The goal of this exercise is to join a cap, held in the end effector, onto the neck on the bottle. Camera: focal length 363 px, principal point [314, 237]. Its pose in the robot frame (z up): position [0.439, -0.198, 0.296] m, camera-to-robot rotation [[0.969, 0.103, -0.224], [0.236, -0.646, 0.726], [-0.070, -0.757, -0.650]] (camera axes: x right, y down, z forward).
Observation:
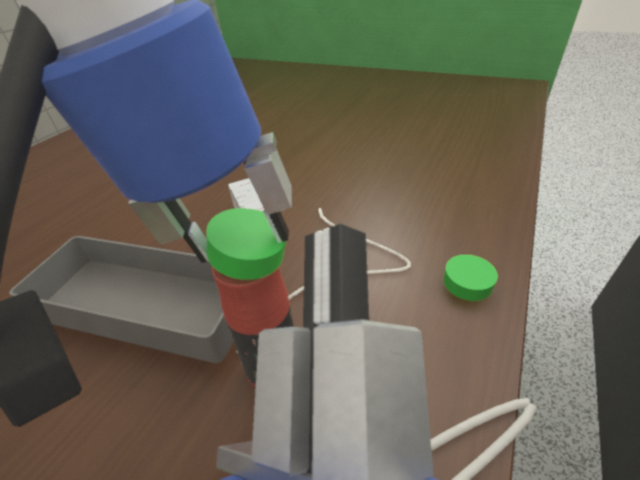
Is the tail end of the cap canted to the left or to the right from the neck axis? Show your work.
Lower end at [245, 252]
10 mm back along its center line: [246, 240]
If it were straight, that would be at [242, 240]
The difference has a component of 4.1 px to the right
At about 1.61 px/mm, that's 4.1 / 1.61 = 2.5 mm
Its tail end leans asin(2.5 / 10) = 14° that way, so its lower end points to the left
Final answer: right
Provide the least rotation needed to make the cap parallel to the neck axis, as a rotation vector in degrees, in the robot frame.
[4, -15, 0]
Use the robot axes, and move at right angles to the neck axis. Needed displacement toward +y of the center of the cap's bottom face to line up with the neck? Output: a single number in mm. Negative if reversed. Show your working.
Move to the right ≈ -2.2 mm, along [0.85, 0.53, 0.00]
Move further from the camera ≈ 1.1 mm, along [-0.53, 0.85, 0.00]
y: -2.2 × 0.53 + 1.1 × 0.85 = -0.2 mm
Final answer: -0.2
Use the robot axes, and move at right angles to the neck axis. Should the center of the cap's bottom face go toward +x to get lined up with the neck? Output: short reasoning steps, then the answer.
Move to the right ≈ -2.2 mm, along [0.85, 0.53, 0.00]
Move further from the camera ≈ 1.1 mm, along [-0.53, 0.85, 0.00]
x: -2.2 × 0.85 + 1.1 × -0.53 = -2.5 mm
Final answer: no
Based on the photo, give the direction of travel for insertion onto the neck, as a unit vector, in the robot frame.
[0.00, 0.00, -1.00]
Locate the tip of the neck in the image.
[244, 260]
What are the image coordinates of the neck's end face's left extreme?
[212, 269]
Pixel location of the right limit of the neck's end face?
[274, 252]
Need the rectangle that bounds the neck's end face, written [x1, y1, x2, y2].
[212, 239, 275, 284]
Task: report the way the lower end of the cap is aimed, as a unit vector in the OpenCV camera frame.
[-0.19, 0.75, 0.63]
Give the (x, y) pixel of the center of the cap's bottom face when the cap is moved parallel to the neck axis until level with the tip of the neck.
[247, 260]
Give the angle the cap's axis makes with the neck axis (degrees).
15
